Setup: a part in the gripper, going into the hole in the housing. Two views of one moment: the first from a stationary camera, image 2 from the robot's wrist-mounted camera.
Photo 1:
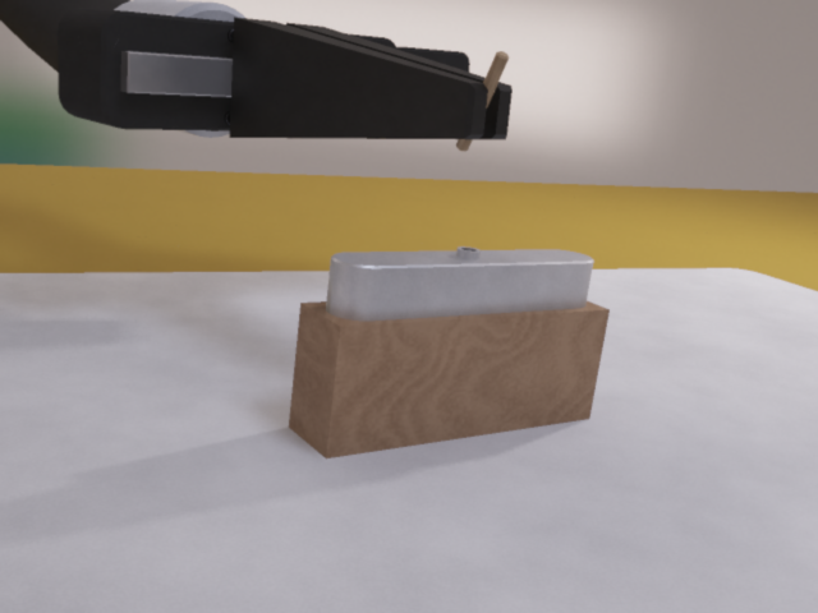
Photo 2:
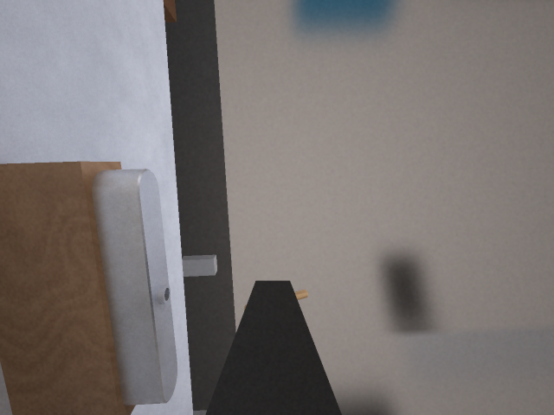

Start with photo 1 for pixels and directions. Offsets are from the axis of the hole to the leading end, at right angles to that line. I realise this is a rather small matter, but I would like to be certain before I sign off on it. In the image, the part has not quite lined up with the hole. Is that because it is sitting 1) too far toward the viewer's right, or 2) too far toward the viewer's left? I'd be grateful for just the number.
2

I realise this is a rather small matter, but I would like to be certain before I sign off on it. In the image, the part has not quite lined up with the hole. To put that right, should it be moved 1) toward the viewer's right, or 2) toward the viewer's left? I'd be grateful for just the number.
1

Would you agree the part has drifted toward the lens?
Yes

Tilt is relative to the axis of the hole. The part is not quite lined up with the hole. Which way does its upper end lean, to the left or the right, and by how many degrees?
To the right, 15°

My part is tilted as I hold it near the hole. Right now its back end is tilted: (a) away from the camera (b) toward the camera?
b

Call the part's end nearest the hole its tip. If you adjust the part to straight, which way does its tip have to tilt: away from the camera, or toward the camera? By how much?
Toward the camera, 25 degrees

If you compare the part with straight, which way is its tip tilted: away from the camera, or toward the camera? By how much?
Away from the camera, 25 degrees
